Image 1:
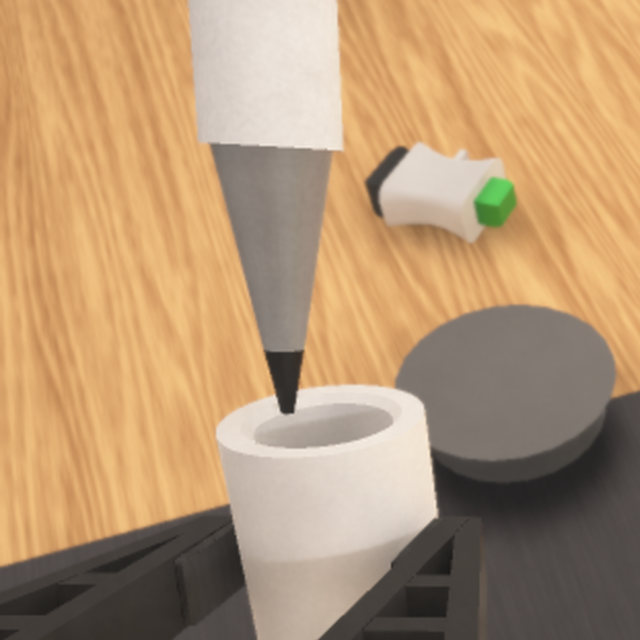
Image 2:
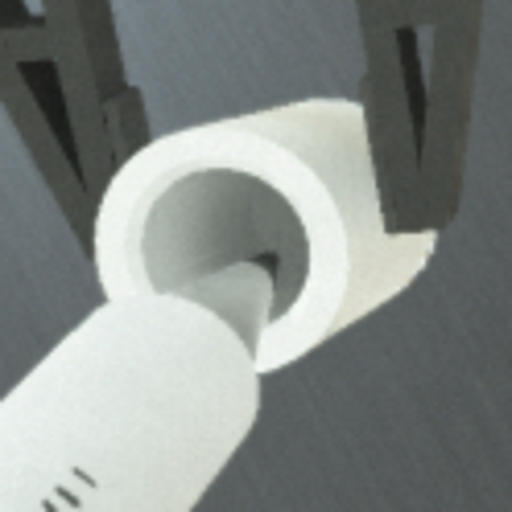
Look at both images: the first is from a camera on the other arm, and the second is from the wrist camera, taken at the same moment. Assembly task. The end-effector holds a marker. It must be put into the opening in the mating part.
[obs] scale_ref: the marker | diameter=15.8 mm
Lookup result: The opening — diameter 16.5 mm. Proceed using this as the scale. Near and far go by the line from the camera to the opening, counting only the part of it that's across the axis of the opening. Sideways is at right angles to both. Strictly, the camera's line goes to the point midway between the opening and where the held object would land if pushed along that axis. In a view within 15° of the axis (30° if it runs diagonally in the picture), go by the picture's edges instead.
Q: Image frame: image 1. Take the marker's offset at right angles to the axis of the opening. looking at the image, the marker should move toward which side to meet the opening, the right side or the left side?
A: the right side

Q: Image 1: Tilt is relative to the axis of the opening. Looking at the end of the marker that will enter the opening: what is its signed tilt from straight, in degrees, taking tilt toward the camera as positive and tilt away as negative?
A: 9°

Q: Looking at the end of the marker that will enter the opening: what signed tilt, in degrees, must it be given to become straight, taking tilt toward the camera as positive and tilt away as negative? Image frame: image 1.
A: -9°

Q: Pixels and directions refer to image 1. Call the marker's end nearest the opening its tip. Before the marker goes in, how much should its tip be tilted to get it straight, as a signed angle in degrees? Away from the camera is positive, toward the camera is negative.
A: +9°

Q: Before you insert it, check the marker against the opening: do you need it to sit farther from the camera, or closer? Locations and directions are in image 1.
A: Closer

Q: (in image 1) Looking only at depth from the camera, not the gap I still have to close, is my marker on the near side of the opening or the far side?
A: It's on the far side.

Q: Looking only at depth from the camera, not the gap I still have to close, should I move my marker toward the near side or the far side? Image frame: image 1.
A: Toward the near side.

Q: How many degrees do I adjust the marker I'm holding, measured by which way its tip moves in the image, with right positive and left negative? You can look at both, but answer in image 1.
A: 6°
